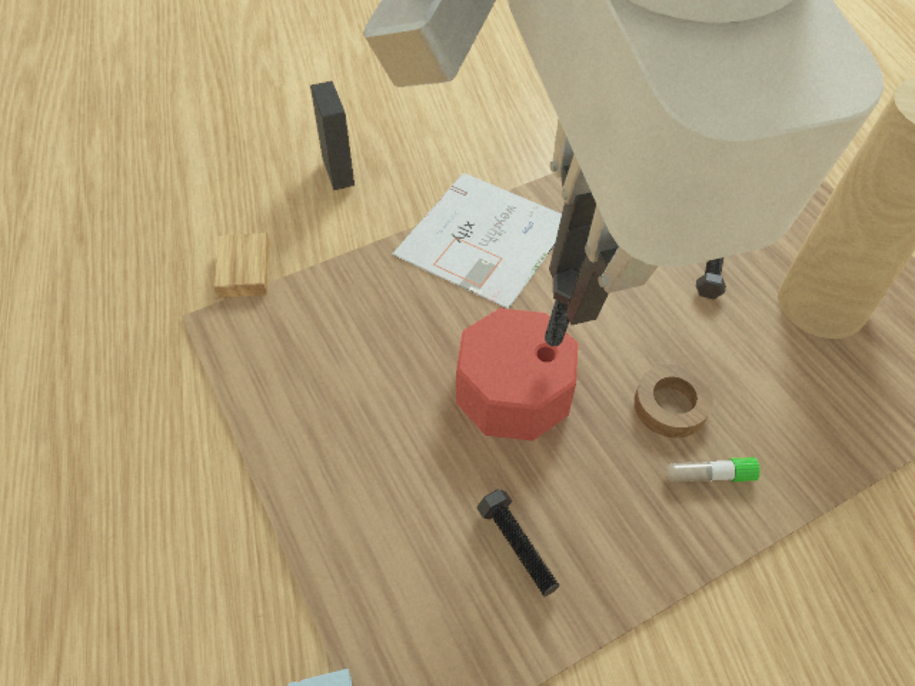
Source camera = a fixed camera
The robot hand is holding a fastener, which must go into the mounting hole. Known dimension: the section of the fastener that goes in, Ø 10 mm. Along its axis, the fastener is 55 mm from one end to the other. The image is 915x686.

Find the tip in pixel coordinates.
(553, 338)
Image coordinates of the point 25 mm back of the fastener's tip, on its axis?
(561, 315)
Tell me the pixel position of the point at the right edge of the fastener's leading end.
(562, 340)
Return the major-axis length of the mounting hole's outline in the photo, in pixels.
19 px
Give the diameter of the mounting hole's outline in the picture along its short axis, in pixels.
15 px
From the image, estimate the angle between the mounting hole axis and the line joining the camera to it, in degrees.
36 degrees
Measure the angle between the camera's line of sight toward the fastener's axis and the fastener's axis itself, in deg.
29 degrees
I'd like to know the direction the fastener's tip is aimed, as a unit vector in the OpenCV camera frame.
[-0.05, 0.46, 0.89]
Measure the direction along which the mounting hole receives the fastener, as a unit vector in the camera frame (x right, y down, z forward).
[-0.01, 0.58, 0.81]
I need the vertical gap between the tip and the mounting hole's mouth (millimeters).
15.4 mm
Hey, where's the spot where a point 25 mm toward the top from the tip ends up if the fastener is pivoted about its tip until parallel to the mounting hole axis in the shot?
(558, 309)
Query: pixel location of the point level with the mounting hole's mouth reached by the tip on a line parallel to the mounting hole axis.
(550, 355)
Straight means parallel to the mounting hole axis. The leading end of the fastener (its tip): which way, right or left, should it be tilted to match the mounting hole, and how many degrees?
Right, 4°
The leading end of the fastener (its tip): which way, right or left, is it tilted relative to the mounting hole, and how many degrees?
Left, 4°
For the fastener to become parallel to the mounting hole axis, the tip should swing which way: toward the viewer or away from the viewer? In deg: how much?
Toward, 8 degrees
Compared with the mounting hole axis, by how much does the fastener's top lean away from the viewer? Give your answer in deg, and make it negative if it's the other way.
-8
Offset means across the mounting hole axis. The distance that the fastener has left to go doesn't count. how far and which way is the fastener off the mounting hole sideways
2.4 mm right
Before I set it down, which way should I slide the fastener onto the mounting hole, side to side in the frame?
Left
